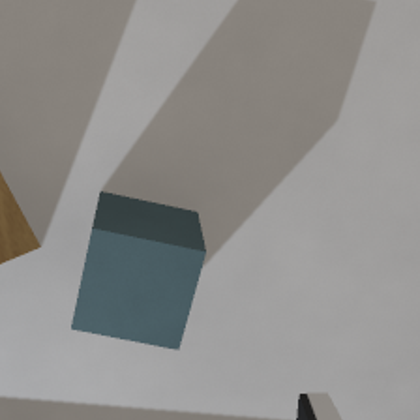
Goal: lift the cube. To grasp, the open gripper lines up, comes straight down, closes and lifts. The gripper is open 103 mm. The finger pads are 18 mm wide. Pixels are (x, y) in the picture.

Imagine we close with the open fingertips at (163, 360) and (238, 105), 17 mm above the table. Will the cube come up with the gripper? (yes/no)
yes
